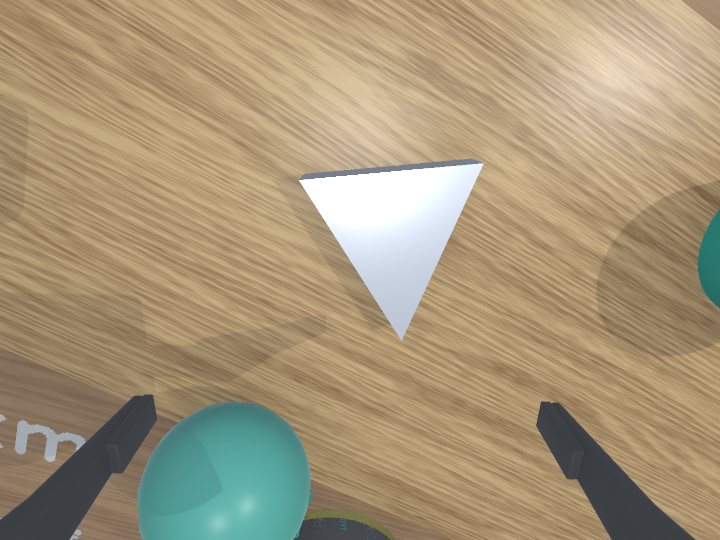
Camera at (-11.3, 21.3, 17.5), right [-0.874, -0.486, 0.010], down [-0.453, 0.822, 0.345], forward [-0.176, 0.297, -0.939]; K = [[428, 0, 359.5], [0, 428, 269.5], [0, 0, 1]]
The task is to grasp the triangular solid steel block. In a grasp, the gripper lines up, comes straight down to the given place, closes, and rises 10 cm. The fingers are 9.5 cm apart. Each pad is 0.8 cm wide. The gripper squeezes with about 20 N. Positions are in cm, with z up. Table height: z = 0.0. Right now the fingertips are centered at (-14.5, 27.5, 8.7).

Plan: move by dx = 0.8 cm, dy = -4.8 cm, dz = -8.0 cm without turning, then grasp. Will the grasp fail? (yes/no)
no

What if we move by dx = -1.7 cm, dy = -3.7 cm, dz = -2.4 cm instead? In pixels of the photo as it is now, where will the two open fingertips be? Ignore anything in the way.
(298, 279) and (631, 286)

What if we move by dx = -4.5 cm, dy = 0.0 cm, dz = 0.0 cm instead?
(317, 473) and (670, 478)

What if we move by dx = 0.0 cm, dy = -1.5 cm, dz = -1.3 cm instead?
(196, 334) and (552, 341)
